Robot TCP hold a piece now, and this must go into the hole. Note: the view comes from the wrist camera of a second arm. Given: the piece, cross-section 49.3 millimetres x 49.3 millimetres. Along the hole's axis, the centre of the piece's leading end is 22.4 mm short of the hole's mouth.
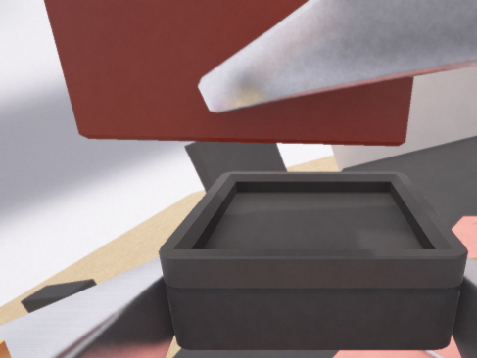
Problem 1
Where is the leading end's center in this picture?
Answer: (265, 117)

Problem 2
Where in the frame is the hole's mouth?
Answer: (313, 202)

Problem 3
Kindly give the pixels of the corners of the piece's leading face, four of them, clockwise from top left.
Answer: (89, 138), (190, 101), (366, 105), (398, 146)

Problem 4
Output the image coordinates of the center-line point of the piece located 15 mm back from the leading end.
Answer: (262, 37)

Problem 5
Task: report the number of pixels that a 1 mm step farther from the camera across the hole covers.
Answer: 1.3

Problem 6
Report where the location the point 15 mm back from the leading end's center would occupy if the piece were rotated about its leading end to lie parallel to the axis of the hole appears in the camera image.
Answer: (261, 37)

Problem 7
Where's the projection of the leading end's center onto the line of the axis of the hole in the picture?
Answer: (313, 112)

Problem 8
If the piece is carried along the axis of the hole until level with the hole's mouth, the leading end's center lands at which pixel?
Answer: (270, 215)

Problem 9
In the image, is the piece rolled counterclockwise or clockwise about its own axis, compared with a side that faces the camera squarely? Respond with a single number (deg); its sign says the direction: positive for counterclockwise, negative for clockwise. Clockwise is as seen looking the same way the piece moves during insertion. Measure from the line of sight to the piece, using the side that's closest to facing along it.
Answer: -9

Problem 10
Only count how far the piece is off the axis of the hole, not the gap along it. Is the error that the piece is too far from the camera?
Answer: No

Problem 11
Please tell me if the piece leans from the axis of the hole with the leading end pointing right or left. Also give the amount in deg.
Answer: 1° left

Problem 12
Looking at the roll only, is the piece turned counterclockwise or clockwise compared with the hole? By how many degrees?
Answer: 2° clockwise

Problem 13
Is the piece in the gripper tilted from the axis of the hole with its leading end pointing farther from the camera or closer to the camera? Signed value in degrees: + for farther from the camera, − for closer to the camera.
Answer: +2
